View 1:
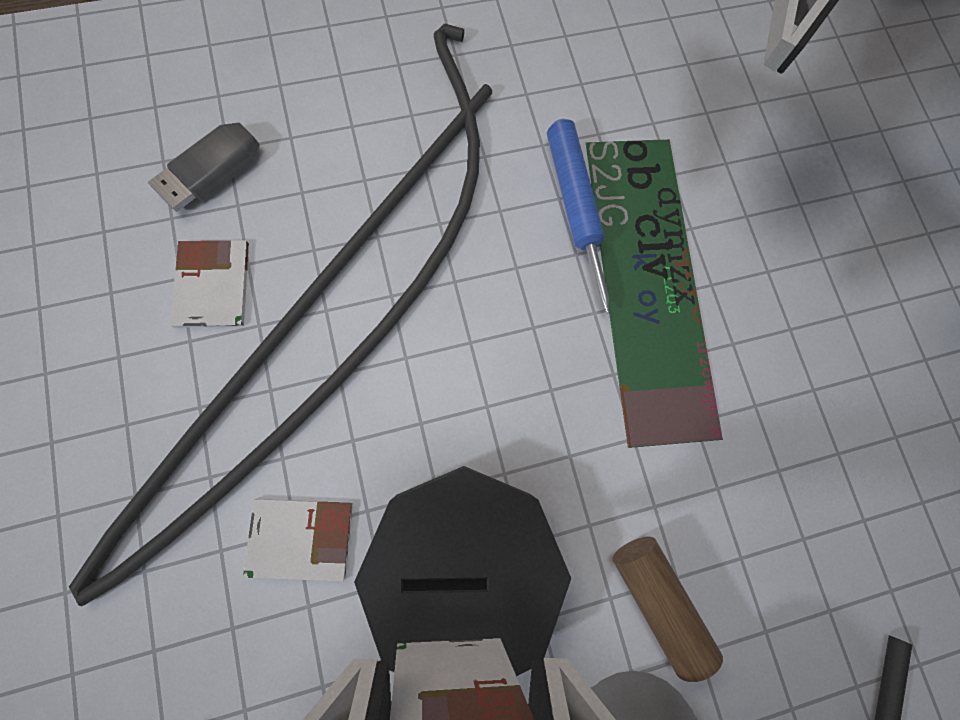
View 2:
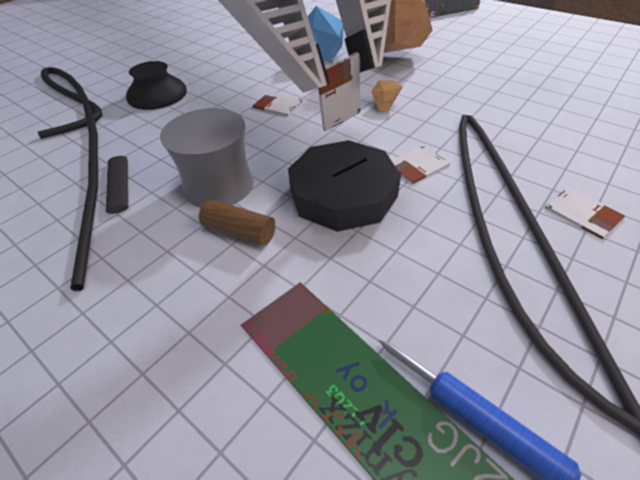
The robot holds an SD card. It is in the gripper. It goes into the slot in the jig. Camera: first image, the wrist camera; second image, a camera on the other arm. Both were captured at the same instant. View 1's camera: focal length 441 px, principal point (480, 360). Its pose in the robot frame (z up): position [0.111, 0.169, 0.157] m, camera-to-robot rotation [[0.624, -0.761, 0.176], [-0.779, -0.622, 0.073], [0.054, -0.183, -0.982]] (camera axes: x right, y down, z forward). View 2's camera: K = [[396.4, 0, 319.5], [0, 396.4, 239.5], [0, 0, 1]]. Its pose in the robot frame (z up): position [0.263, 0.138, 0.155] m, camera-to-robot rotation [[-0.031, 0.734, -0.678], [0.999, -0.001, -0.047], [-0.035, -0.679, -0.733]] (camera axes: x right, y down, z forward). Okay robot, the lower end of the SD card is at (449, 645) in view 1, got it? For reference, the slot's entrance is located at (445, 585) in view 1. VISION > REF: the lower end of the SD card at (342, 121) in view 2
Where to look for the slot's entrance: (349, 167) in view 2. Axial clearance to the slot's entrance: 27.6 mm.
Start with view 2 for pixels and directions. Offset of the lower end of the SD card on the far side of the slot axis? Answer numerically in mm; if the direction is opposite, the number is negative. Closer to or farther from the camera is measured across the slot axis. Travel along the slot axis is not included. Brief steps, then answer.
View 2: leading end at (342, 121), slot at (349, 167)
View 1: leading end at (449, 645), slot at (445, 585)
Let g be the gap along the axis, d the offset away from view 2's camera, and s the offset to the right in view 2
s ≈ -4.4 mm
In view 2 it looks 23.7 mm out along the axis: 0.8 g + 0.6 d + 0.01 s = 23.7
In view 1 it looks 2.0 mm across the axis (right is positive): -0.59 d - 0.81 s = 2.0
Solving: g = 27.7 mm, d = 2.7 mm
Answer: 2.7

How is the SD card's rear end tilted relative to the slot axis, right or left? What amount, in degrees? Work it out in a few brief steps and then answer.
Leading end at (342, 121)
30 mm back along its center line: (338, 66)
If it were straight, that would be at (342, 64)
The difference has a component of 4.2 px left
At about 2.12 px/mm, that's 4.2 / 2.12 = 2.0 mm
Its rear end leans asin(2.0 / 30) = 4° that way, so its leading end points right
Answer: Left, 4 deg

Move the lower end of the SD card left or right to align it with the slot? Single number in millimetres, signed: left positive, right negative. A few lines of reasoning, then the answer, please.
Leading end at (342, 121), slot at (349, 167)
Gap along the axis ≈ 27.6 mm
Pushed straight in, it lands at (341, 164)
Its miss has a component of 7.7 px left
Scale that way ≈ 1.73 px/mm
Offset = 7.7 / 1.73 = 4.5 mm
Answer: -4.5

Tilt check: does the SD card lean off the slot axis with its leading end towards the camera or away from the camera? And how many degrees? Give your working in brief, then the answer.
If it were straight, the SD card would be seen about 59° from end-on
It's seen about 56° from end-on
Its rear end leans 59 - 56 = 3° towards the camera, so its leading end points away from the camera
Answer: Away, 3 deg
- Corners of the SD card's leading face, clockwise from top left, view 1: (397, 643), (500, 638), (500, 647), (397, 653)
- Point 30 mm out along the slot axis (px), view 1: (442, 626)
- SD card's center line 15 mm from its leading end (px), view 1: (454, 679)
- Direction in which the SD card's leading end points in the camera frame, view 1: [-0.14, 0.18, 0.97]
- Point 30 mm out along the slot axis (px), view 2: (350, 120)
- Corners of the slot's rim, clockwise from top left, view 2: (330, 174), (364, 157), (367, 159), (334, 176)
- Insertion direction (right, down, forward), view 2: [0.04, 0.68, 0.73]
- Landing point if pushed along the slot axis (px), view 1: (450, 603)
